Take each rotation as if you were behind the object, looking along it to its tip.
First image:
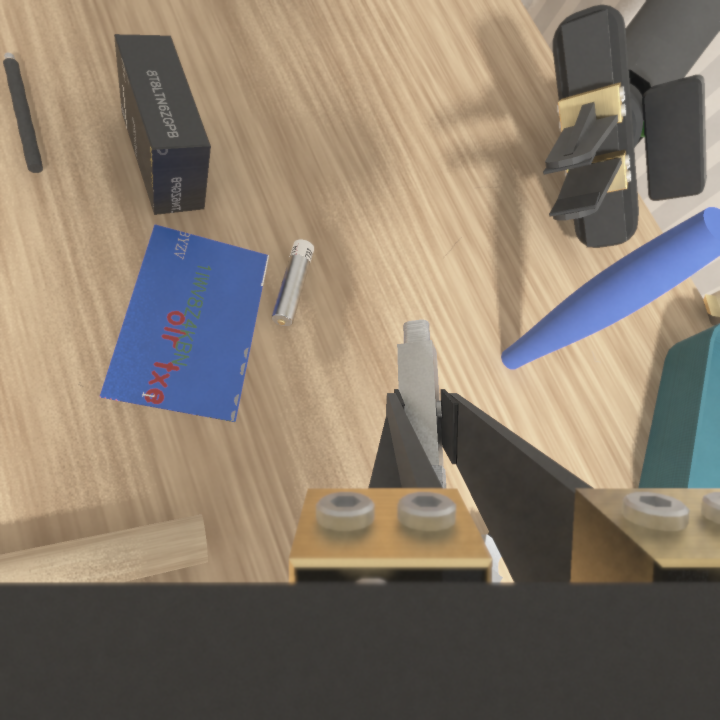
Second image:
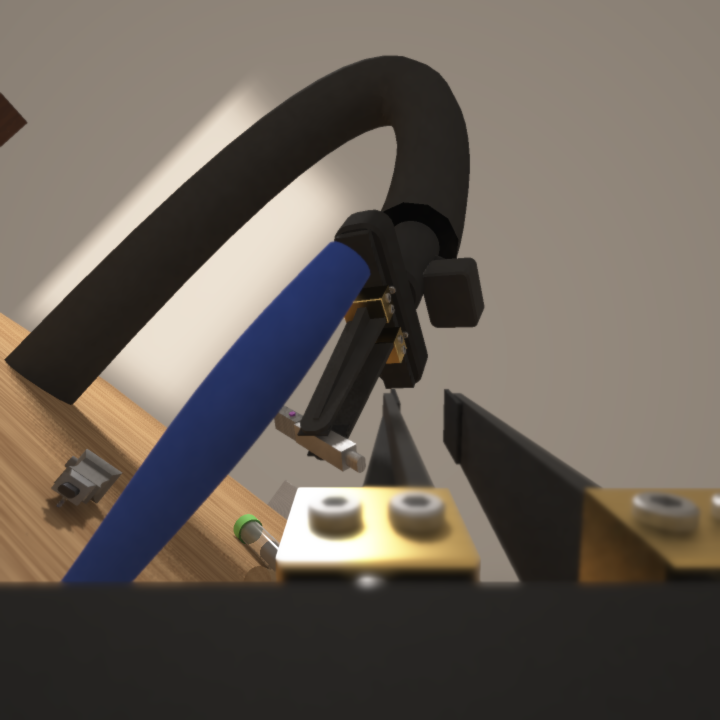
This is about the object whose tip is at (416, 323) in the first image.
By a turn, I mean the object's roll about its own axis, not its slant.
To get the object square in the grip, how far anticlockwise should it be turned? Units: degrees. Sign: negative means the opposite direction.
-17.0
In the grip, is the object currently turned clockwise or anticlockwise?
anticlockwise
